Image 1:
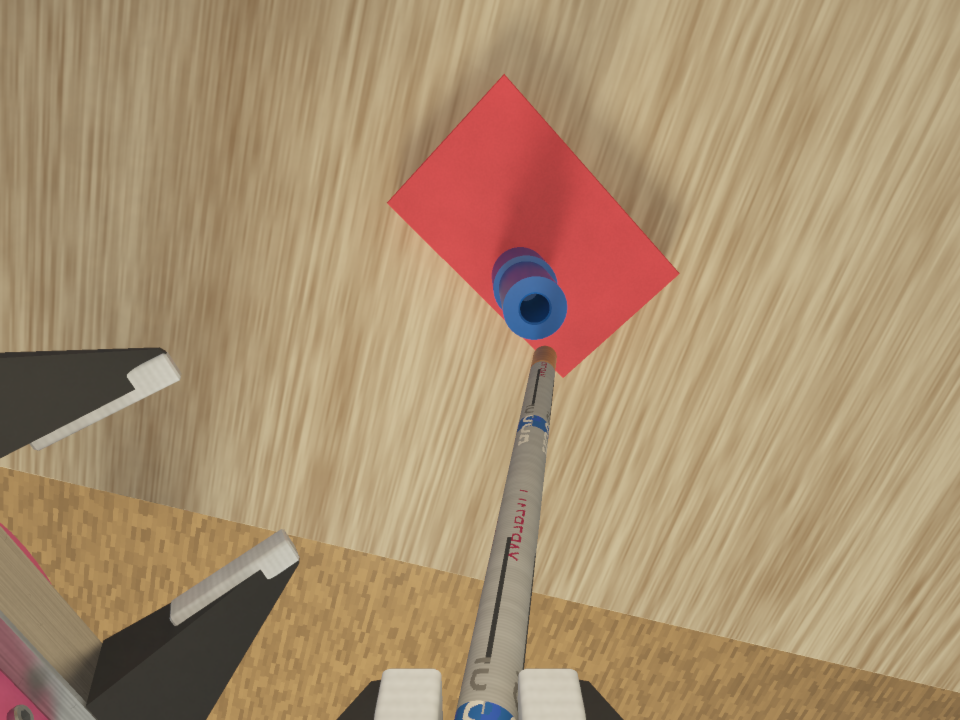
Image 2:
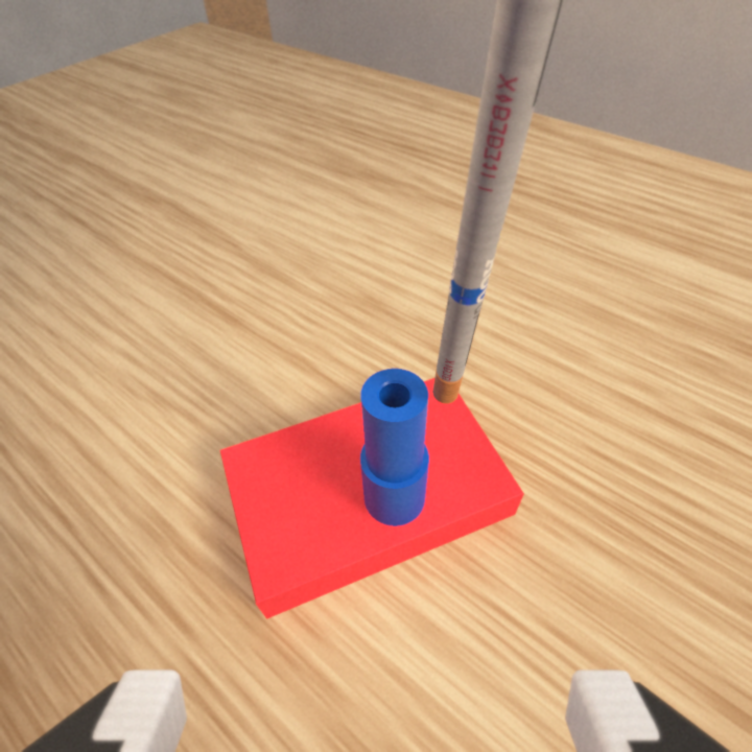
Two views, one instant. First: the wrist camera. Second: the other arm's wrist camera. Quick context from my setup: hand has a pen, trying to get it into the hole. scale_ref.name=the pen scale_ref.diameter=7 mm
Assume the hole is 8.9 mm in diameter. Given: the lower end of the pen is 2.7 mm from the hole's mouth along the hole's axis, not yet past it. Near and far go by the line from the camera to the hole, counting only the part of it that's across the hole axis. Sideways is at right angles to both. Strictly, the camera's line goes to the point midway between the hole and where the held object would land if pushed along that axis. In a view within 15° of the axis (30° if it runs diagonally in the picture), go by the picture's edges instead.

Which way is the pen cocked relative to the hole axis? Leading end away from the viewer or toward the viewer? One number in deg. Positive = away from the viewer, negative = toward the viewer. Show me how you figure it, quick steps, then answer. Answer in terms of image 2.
If it were straight, the pen would be seen about 38° from end-on
It's seen about 28° from end-on
Its tail end leans 38 - 28 = 10° toward the viewer, so its leading end points away from the viewer
Answer: 10
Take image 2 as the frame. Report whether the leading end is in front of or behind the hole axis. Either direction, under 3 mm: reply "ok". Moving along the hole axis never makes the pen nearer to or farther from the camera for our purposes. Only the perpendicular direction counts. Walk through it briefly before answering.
Image 2: leading end at (445, 393), hole at (394, 393)
Image 1: leading end at (545, 355), hole at (535, 308)
Let g be the gap along the axis, d the offset away from image 2's camera, and s the offset to the right in image 2
s ≈ 14.1 mm
In image 2 it looks 0.1 mm out along the axis: 0.61 g + 0.79 d - 0.06 s = 0.1
In image 1 it looks -3.1 mm across the axis (right is positive): 0.99 d - 0.16 s = -3.1
Solving: g = 2.7 mm, d = -0.9 mm
Answer: ok
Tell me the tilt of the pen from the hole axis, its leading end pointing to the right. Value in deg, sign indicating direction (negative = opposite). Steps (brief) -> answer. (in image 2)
Leading end at (445, 393)
50 mm back along its center line: (470, 273)
If it were straight, that would be at (464, 240)
The difference has a component of 6.4 px to the right
At about 5.19 px/mm, that's 6.4 / 5.19 = 1.2 mm
Its tail end leans asin(1.2 / 50) = 1° that way, so its leading end points to the left
Answer: -1
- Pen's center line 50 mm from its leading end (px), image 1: (531, 440)
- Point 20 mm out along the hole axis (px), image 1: (542, 325)
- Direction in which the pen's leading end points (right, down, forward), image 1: [0.17, -0.38, 0.91]
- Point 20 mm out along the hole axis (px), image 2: (394, 345)
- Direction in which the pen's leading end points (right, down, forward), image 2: [0.02, 0.49, 0.87]
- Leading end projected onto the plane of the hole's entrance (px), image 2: (444, 399)
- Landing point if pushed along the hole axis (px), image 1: (544, 352)
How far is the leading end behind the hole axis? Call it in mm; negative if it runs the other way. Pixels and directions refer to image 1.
13.8
